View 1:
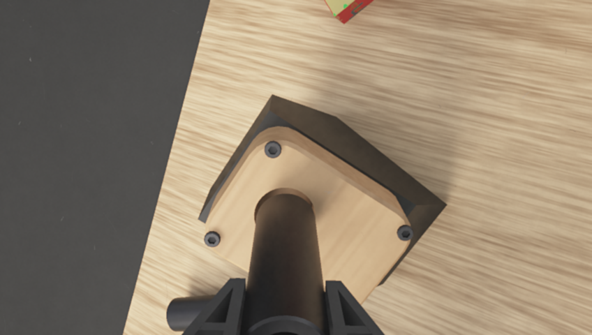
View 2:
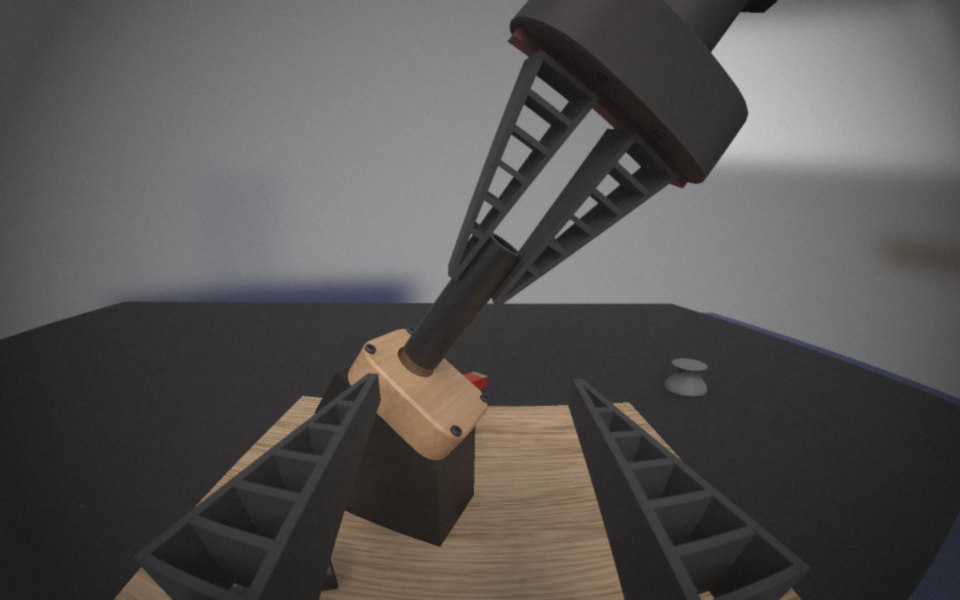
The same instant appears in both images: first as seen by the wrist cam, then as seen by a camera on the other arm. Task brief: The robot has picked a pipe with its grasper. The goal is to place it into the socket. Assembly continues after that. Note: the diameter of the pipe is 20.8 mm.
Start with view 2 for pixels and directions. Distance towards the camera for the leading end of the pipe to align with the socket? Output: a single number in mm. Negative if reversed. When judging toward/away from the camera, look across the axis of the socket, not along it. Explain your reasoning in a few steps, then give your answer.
View 2: leading end at [421, 354], socket at [416, 361]
View 1: leading end at [285, 221], socket at [284, 216]
Let g be the gap along the axis, d the offset away from view 2's camera, and s the offset to the right in view 2
s ≈ 0.2 mm
In view 2 it looks 4.5 mm out along the axis: 0.84 g + 0.54 d = 4.5
In view 1 it looks 1.6 mm out along the axis: 0.4 g - 0.86 d + 0.31 s = 1.6
Solving: g = 5.0 mm, d = 0.5 mm
=> 0.5
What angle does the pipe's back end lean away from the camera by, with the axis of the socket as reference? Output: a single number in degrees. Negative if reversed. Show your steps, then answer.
Leading end at [421, 354]
50 mm back along its center line: [475, 281]
If it were straight, that would be at [475, 281]
The difference has a component of 0.0 px farther from the camera
At about 0.63 px/mm, that's 0.0 / 0.63 = 0.0 mm
Its back end leans asin(0.0 / 50) = 0° that way
=> 0
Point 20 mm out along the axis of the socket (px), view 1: [284, 241]
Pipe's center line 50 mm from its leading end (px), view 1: [285, 300]
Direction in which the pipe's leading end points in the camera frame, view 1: [-0.02, -0.31, 0.95]
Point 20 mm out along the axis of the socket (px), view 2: [435, 334]
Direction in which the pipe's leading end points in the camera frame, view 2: [-0.58, 0.75, 0.32]
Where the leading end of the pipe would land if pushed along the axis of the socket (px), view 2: [416, 361]
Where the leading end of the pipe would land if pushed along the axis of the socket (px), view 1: [285, 215]
